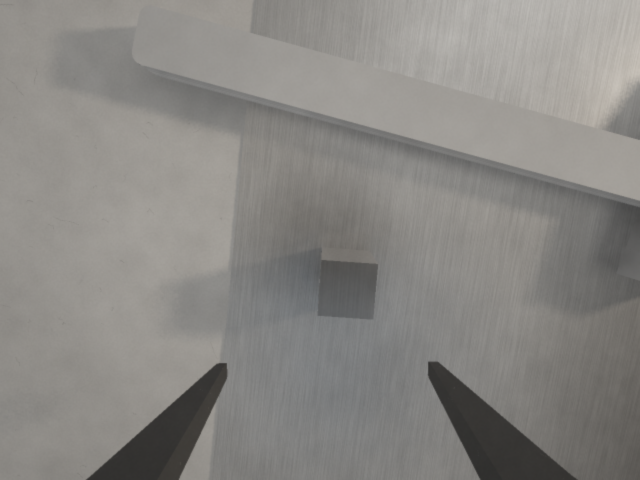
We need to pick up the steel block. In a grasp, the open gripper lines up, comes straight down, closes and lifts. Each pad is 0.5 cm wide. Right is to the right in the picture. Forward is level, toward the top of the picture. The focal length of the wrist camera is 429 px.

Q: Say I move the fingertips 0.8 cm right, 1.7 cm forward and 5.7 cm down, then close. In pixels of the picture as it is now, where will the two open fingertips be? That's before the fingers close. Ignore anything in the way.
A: (274, 278) and (417, 277)

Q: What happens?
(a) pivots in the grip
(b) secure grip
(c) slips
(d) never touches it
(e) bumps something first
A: b

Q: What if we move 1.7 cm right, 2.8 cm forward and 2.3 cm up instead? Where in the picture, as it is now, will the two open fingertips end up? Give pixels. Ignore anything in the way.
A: (271, 305) and (521, 303)

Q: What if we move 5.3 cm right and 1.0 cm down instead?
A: (387, 357) and (575, 356)

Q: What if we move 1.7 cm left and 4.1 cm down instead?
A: (209, 326) and (363, 325)

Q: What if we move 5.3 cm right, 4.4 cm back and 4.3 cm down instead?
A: (375, 423) and (525, 422)

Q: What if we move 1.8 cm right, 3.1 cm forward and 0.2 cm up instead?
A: (282, 275) and (493, 273)

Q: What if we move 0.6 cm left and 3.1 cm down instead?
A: (229, 335) and (393, 334)

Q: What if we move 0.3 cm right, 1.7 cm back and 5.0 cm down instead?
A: (261, 358) and (406, 356)
